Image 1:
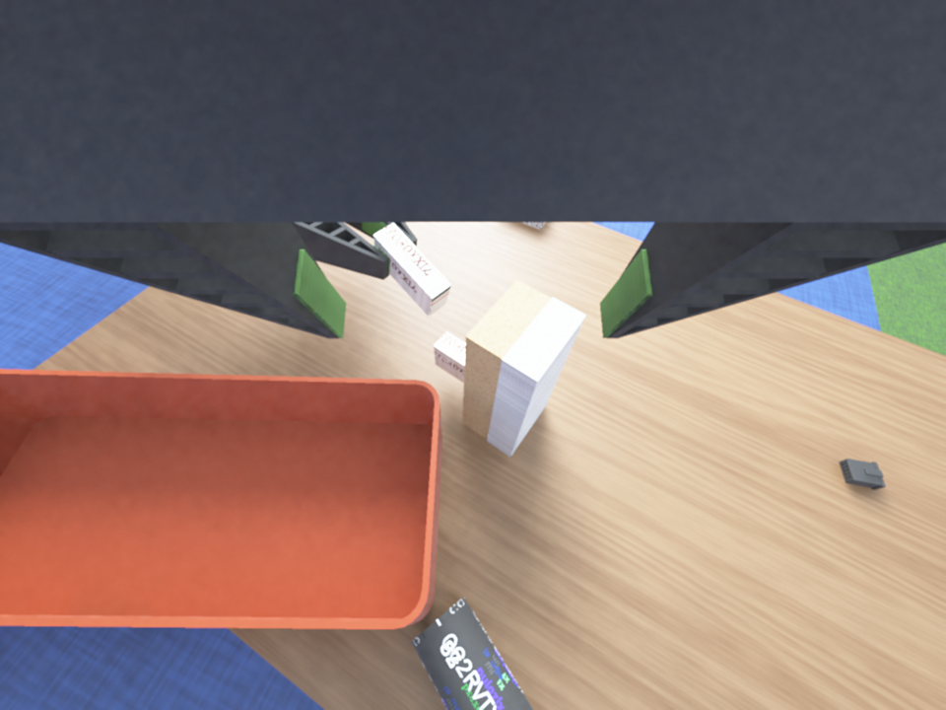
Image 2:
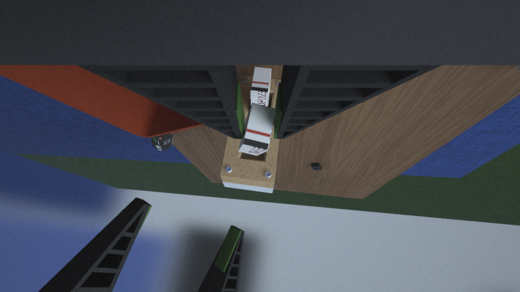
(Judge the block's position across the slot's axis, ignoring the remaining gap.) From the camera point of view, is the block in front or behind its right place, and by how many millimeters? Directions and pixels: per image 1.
In front, 9.0 mm

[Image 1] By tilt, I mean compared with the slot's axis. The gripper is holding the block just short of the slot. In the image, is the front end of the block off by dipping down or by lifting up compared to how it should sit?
down

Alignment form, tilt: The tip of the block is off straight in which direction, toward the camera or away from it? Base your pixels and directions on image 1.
The tip is off straight by 9° away from the camera.

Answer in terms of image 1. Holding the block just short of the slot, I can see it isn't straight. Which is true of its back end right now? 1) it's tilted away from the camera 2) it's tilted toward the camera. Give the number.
2

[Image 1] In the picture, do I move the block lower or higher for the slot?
Move it lower in the picture.
